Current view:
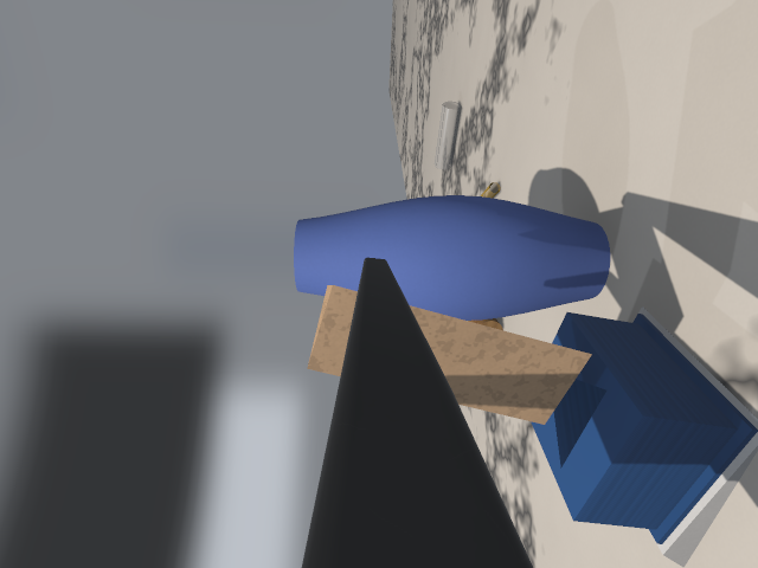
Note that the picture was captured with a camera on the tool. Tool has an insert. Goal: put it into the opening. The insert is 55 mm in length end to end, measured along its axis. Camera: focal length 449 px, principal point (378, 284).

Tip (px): (557, 373)
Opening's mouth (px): (569, 408)
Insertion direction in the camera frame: [0.98, 0.16, 0.12]
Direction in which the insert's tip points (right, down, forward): [0.95, 0.26, 0.15]
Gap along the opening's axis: 7 mm
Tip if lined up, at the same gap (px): (542, 404)

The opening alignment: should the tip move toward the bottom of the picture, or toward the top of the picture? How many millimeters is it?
Down, 8 mm

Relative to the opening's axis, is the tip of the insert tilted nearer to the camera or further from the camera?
Further

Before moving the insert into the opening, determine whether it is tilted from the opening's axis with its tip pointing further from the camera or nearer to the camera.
Further

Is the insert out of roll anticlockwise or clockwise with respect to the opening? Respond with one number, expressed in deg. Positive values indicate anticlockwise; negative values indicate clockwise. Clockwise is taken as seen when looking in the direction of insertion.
0

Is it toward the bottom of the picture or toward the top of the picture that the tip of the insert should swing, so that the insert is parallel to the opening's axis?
Up

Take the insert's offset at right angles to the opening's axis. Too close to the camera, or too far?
Too close.
